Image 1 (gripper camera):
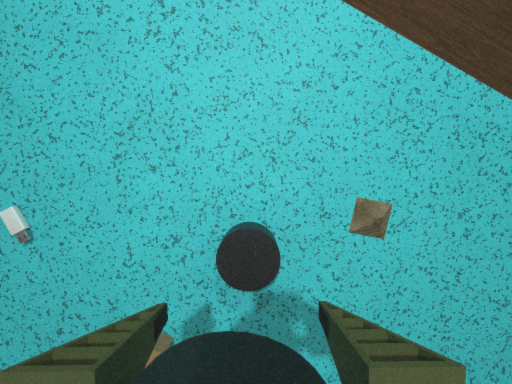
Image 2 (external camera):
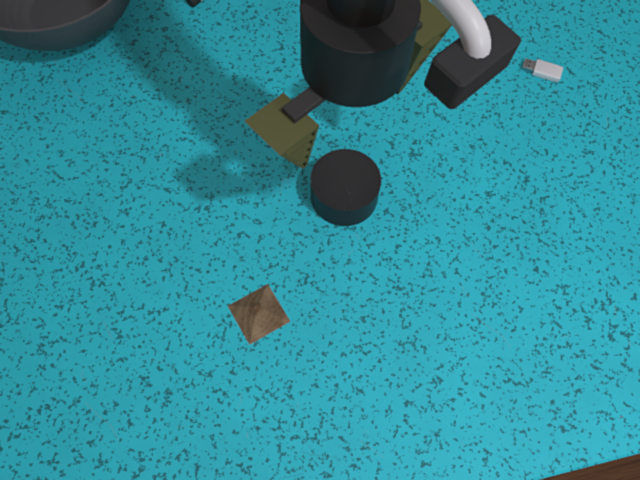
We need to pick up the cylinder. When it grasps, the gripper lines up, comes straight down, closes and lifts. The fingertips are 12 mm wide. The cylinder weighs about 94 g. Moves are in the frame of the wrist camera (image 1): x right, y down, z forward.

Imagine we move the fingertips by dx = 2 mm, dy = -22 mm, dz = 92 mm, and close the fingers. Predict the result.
It's held firmly, and lifts cleanly.
